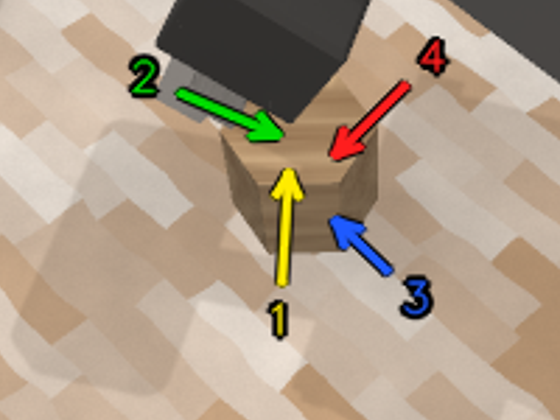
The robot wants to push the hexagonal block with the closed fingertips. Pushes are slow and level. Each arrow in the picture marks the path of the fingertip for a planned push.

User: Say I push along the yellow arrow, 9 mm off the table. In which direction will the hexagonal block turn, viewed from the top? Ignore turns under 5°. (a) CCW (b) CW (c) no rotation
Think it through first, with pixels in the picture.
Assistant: The push goes from [282, 282] to [288, 173].
In the picture, it goes mostly up.
The center of mass is at [302, 165]. Projected to the push's height, it's at [303, 183].
The push's line passes left of the center of mass.
Pushing up, left of the center of mass, turns it clockwise.
Answer: b
